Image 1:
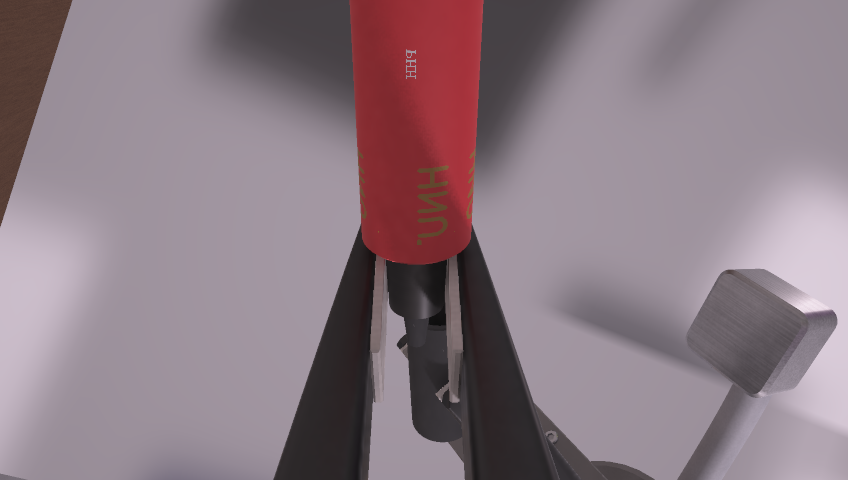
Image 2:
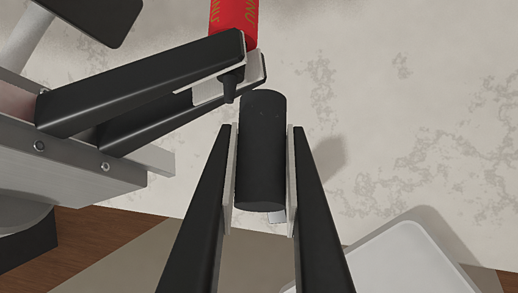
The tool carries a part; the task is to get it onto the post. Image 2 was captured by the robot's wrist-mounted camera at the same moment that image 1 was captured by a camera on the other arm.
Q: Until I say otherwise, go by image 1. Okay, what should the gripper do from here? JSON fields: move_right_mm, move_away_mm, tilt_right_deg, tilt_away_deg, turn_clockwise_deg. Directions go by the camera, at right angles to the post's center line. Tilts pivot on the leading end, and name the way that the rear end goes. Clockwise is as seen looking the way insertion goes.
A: {"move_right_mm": -4.6, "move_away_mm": -16.9, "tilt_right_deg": -2, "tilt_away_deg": -1, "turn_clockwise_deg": 0}
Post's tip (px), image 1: (416, 341)
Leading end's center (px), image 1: (439, 306)
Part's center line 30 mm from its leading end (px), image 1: (442, 403)
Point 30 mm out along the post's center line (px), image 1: (416, 447)
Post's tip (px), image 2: (228, 102)
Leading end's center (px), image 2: (263, 99)
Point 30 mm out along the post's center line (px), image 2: (223, 183)
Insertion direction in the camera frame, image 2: [0.04, -0.95, 0.31]
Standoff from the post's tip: 4.7 mm
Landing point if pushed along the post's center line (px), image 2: (263, 86)
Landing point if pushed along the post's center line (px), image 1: (440, 289)
